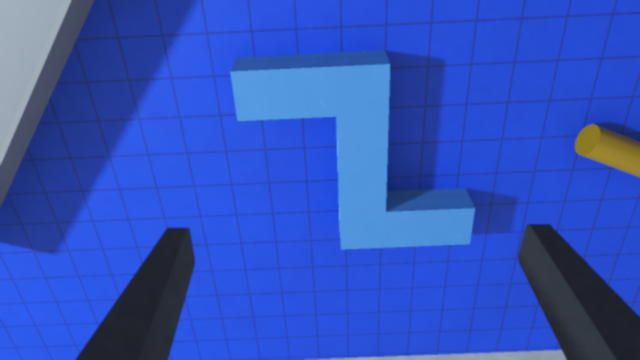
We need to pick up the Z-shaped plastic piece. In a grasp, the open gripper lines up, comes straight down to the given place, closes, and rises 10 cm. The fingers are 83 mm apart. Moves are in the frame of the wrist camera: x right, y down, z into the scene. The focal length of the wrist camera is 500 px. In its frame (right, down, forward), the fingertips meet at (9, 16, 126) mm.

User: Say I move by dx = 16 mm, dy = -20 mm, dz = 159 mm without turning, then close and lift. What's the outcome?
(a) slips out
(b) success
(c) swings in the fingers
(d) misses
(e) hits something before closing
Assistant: d
